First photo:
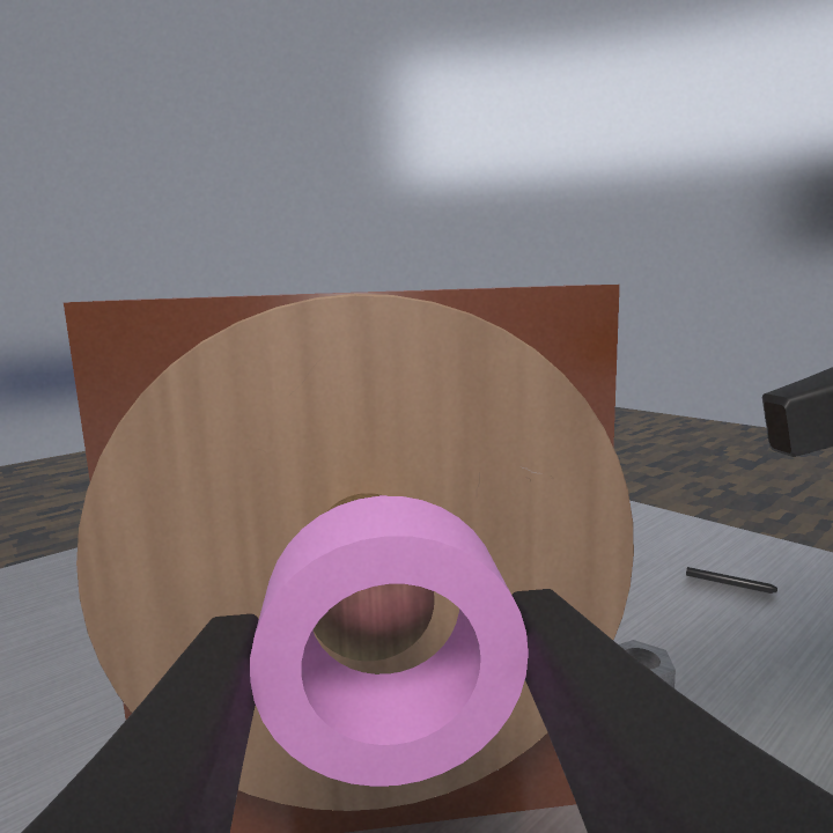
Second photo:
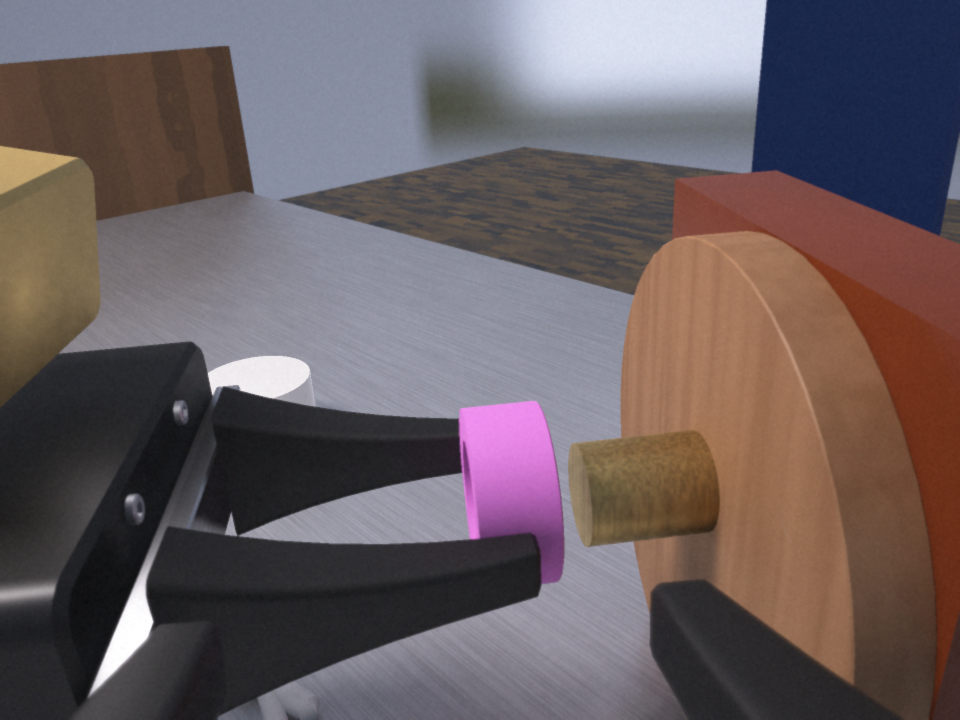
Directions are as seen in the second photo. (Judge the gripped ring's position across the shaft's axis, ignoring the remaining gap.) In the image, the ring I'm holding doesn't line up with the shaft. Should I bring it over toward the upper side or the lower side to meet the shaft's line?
lower
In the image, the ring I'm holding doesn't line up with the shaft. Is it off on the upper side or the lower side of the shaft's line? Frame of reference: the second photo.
upper
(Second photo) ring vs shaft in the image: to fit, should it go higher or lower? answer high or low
low
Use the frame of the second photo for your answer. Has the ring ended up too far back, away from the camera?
No
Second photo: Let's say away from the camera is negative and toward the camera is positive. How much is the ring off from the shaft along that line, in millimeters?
+3.6 mm
